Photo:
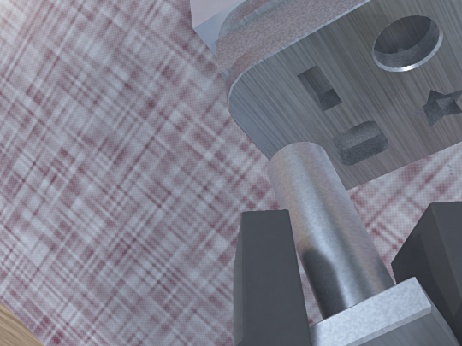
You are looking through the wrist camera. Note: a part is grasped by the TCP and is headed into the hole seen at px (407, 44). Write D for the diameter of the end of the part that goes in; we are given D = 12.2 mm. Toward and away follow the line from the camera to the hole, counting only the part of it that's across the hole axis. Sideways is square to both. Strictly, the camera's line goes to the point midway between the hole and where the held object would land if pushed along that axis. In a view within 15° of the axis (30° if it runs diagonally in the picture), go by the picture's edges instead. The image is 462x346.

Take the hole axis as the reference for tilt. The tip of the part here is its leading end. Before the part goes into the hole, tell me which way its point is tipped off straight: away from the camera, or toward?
Away

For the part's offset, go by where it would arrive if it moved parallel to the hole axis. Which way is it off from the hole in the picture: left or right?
Left

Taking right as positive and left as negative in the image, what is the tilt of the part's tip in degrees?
-8°

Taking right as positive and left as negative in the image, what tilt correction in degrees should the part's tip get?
8°

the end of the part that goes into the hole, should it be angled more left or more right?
right
